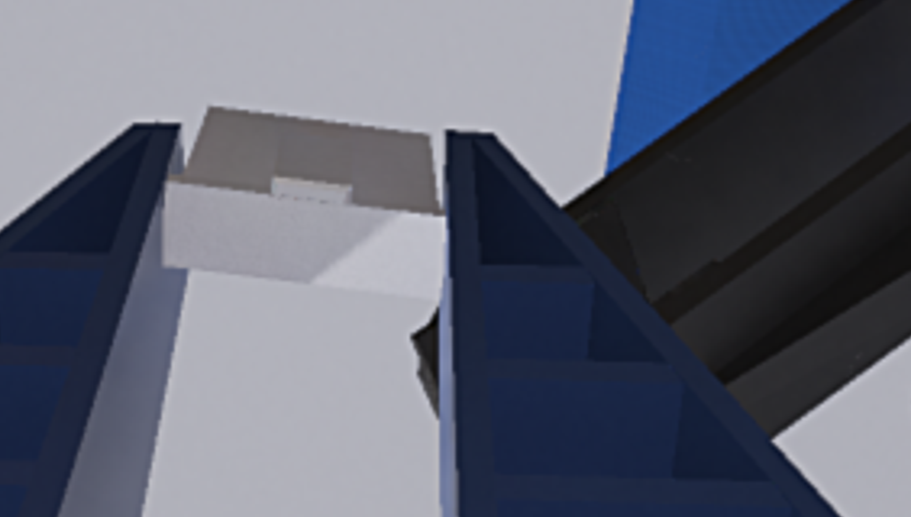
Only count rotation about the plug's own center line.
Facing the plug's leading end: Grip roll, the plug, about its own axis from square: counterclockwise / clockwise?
Counterclockwise
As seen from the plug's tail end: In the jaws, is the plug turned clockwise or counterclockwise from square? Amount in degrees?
6° clockwise
